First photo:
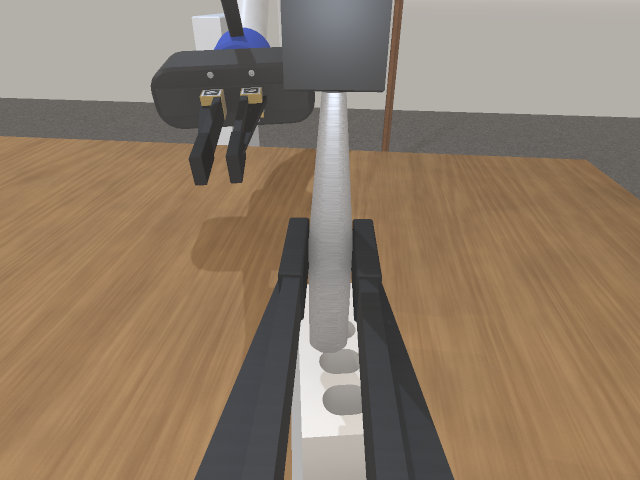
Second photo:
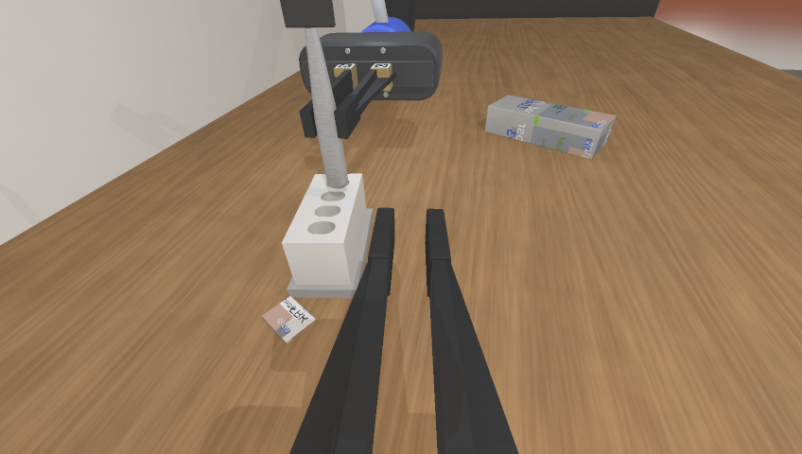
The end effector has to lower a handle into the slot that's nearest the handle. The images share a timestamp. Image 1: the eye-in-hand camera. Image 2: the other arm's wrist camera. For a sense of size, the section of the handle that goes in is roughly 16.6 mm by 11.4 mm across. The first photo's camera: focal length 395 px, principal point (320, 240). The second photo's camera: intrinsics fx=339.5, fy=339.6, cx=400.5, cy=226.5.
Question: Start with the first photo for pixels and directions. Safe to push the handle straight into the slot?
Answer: Not yet. Turn the handle 6° counterclockwise, as seen from its back end. Move the handle 0.0058 m right. Then slide it straight in.
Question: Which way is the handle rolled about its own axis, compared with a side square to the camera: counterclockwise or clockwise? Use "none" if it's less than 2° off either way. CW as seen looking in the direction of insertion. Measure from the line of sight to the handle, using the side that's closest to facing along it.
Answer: none
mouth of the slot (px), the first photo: (340, 360)
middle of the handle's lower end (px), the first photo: (328, 347)
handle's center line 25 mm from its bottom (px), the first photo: (329, 304)
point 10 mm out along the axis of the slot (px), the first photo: (341, 345)
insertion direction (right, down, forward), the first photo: [-0.01, 0.85, 0.52]
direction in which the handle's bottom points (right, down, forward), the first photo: [-0.01, 0.85, 0.52]
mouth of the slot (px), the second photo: (333, 196)
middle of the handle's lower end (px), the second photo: (338, 186)
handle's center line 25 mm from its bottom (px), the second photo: (333, 157)
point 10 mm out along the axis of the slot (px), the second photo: (331, 185)
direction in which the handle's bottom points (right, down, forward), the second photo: [0.04, 0.78, 0.62]
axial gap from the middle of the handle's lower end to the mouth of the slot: 0.0093 m
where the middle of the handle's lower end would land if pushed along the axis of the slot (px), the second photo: (340, 196)
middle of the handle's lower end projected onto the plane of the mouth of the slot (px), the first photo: (327, 361)
